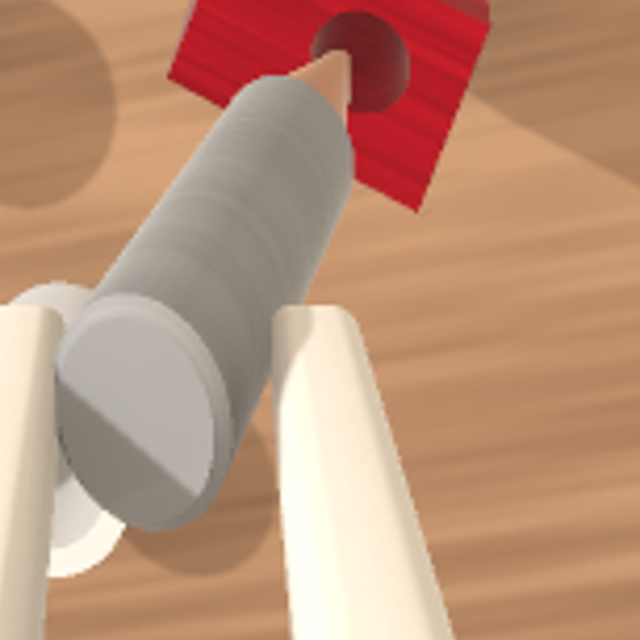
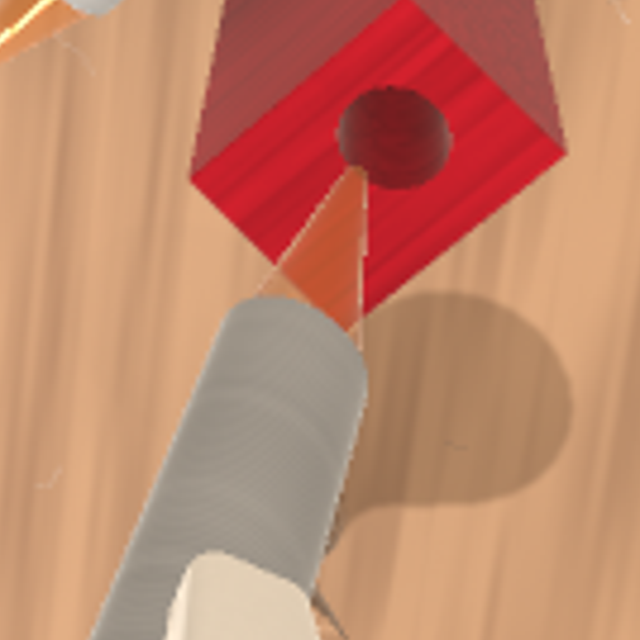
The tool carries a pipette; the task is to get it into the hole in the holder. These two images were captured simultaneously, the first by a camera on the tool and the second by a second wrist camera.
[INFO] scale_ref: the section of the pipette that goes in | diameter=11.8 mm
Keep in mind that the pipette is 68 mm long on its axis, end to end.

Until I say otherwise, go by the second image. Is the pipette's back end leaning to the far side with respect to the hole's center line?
yes
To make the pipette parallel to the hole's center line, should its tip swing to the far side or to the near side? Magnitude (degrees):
5° to the far side
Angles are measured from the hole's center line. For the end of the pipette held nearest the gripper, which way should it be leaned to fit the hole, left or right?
right
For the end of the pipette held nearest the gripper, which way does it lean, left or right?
left
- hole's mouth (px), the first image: (360, 62)
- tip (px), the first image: (340, 60)
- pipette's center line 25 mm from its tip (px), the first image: (287, 151)
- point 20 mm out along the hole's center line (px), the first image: (354, 168)
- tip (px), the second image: (357, 174)
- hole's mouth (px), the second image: (393, 138)
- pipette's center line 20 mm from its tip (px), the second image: (307, 317)
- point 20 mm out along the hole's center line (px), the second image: (396, 261)
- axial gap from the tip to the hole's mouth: 6.0 mm
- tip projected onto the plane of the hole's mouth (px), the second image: (357, 141)
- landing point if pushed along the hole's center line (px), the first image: (342, 32)
